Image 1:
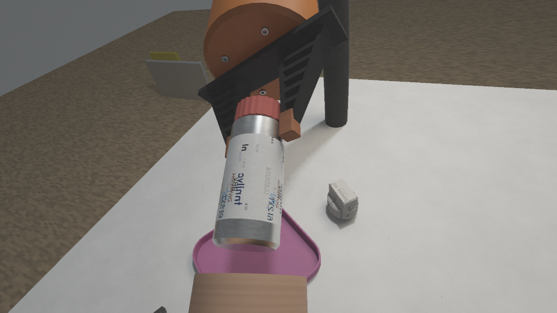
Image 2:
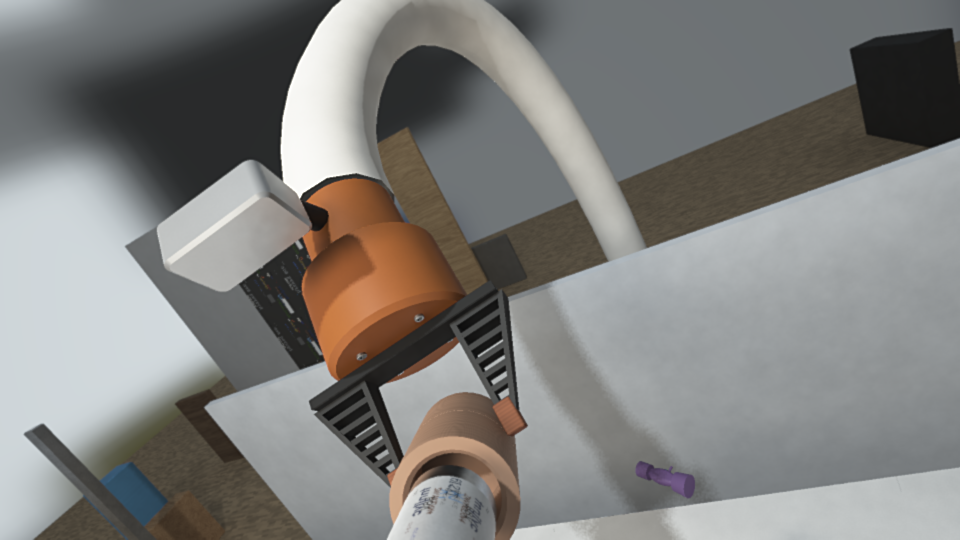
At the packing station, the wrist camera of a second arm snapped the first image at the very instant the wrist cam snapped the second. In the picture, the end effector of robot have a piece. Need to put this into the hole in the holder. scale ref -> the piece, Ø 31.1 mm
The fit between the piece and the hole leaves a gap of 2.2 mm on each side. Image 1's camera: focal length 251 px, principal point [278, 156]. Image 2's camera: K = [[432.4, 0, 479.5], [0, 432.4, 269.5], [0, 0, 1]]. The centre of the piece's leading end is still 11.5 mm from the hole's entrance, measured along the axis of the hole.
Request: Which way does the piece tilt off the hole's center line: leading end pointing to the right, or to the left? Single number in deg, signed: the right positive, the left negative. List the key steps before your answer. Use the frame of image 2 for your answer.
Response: Leading end at [452, 506]
10 mm back along its center line: [447, 523]
If it were straight, that would be at [448, 523]
The difference has a component of 1.1 px to the left
At about 3.08 px/mm, that's 1.1 / 3.08 = 0.4 mm
Its tail end leans asin(0.4 / 10) = 2° that way, so its leading end points to the right
So: 2

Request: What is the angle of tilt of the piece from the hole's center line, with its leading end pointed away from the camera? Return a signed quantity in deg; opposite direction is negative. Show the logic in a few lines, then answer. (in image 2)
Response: Leading end at [452, 506]
10 mm back along its center line: [447, 523]
If it were straight, that would be at [448, 523]
The difference has a component of 0.6 px further from the camera
At about 3.06 px/mm, that's 0.6 / 3.06 = 0.2 mm
Its tail end leans asin(0.2 / 10) = 1° that way, so its leading end points nearer to the camera
So: -1

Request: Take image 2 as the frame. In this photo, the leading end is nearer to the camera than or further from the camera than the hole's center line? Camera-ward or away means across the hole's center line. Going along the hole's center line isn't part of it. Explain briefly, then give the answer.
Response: Image 2: leading end at [452, 506], hole at [454, 502]
Image 1: leading end at [245, 248], hole at [251, 276]
Let g be the gap along the axis, d the offset away from image 2's camera, and s the offset to the right in image 2
s ≈ -0.4 mm
In image 2 it looks 1.4 mm out along the axis: 0.48 g + 0.88 d = 1.4
In image 1 it looks 11.6 mm out along the axis: 1.0 g - 0.02 d - 0.03 s = 11.6
Solving: g = 11.5 mm, d = -4.7 mm
So: Nearer

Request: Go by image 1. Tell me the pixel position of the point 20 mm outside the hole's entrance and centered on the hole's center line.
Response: [254, 230]

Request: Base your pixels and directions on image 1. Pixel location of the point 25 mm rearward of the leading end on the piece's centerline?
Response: [251, 195]

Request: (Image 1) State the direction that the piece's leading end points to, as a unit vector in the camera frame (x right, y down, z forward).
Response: [-0.06, 0.89, -0.46]

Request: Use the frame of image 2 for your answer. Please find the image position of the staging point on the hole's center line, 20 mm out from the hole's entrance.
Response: [447, 534]

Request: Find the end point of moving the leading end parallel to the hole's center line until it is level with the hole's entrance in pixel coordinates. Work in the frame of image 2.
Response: [455, 489]

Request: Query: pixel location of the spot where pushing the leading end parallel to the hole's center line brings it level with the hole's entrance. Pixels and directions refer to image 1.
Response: [243, 275]

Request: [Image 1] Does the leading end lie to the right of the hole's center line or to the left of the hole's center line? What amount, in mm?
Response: Left, 3.5 mm

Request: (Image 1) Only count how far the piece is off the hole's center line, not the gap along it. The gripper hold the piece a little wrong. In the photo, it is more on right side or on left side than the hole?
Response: Left side

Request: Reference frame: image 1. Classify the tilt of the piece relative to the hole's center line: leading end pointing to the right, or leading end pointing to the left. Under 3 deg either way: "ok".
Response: ok

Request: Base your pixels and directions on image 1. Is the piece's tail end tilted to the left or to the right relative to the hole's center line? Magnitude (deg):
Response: Right, 2 deg
